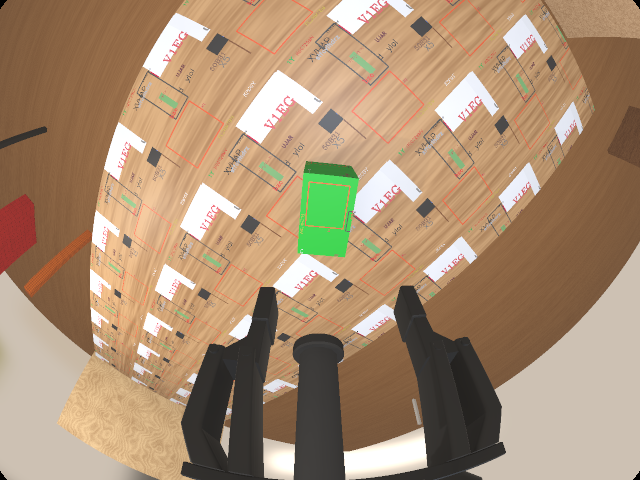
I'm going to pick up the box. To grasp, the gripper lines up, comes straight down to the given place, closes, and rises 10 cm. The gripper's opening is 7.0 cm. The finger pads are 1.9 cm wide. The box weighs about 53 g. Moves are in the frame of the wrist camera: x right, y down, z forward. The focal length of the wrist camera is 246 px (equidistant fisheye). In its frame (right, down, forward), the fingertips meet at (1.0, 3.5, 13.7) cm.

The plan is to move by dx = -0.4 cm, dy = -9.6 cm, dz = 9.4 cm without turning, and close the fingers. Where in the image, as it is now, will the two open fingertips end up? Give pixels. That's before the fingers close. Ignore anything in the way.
(290, 177) and (362, 177)

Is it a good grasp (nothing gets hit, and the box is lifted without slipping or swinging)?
Yes.

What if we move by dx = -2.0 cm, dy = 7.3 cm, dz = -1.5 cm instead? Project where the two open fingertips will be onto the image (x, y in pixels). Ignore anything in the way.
(247, 412) and (360, 415)

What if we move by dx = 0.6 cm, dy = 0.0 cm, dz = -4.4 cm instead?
(272, 328) and (438, 322)
